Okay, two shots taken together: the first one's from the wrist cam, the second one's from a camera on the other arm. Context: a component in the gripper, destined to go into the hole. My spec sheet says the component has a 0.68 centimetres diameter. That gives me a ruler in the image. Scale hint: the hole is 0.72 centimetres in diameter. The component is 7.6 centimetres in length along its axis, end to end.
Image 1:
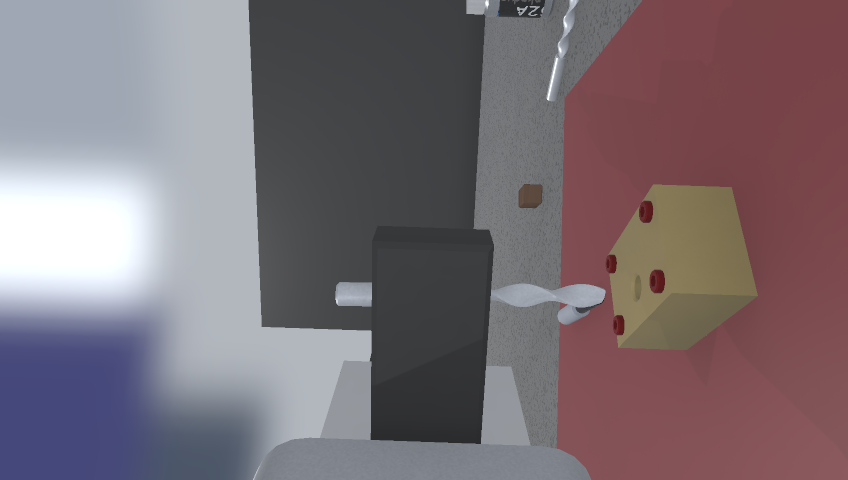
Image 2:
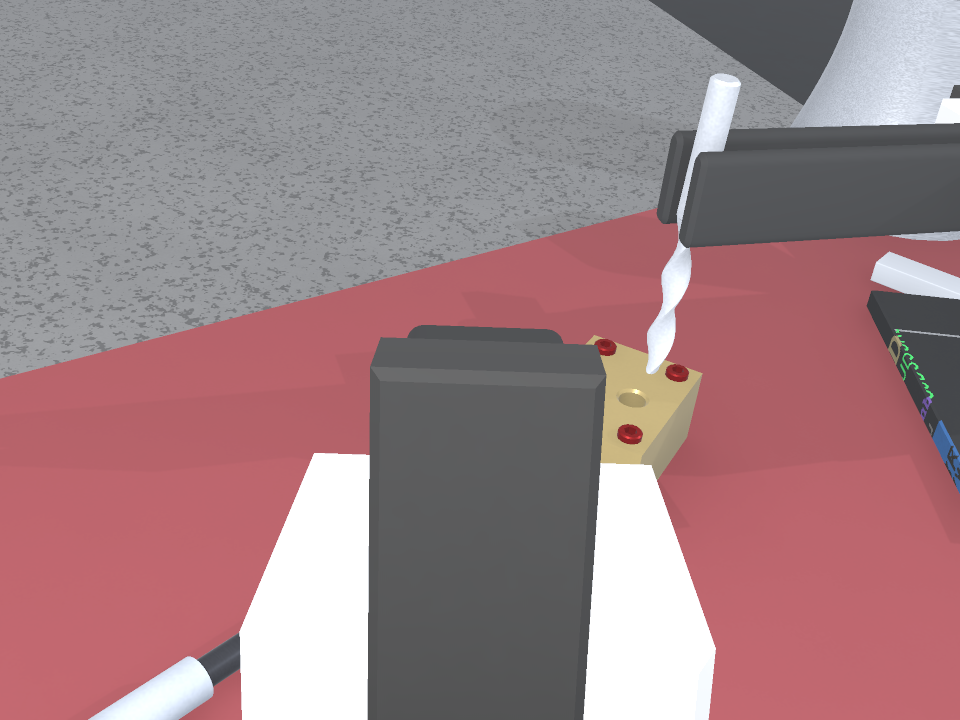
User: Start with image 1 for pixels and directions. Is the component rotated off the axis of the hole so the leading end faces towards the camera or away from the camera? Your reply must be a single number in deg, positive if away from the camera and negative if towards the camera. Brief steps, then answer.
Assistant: If it were straight, the component would be seen about 74° from end-on
It's seen about 73° from end-on
Its tail end leans 74 - 73 = 1° towards the camera, so its leading end points away from the camera
Answer: 1
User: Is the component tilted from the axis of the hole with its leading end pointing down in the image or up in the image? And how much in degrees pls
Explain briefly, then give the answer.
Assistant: Leading end at (602, 295)
50 mm back along its center line: (428, 294)
If it were straight, that would be at (428, 289)
The difference has a component of 4.8 px down in the image
At about 3.49 px/mm, that's 4.8 / 3.49 = 1.4 mm
Its tail end leans asin(1.4 / 50) = 2° that way, so its leading end points up in the image
Answer: up, 2 degrees
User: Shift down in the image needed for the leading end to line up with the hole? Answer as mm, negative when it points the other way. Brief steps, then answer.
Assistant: Leading end at (602, 295), hole at (636, 287)
Gap along the axis ≈ 10.4 mm
Pushed straight in, it lands at (638, 297)
Its miss has a component of 9.7 px down in the image
Scale that way ≈ 3.46 px/mm
Offset = 9.7 / 3.46 = 2.8 mm
Answer: -2.8
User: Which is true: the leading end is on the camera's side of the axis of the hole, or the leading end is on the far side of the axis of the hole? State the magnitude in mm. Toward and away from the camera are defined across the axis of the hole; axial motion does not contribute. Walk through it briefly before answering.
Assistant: Image 1: leading end at (602, 295), hole at (636, 287)
Image 2: leading end at (652, 367), hole at (632, 398)
Let g be the gap along the axis, d the offset away from image 1's camera, and s the offset downward in image 1
s ≈ 2.8 mm
In image 1 it looks 9.2 mm out along the axis: 0.94 g + 0.33 d = 9.2
In image 2 it looks 8.5 mm out along the axis: 0.84 g - 0.43 d - 0.34 s = 8.5
Solving: g = 10.4 mm, d = -1.7 mm
Answer: camera's side, 1.7 mm
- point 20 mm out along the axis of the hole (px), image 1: (567, 285)
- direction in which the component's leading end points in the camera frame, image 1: [1.00, 0.01, 0.02]
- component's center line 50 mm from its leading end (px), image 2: (698, 187)
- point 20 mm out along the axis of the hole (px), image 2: (646, 332)
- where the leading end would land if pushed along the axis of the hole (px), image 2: (645, 401)
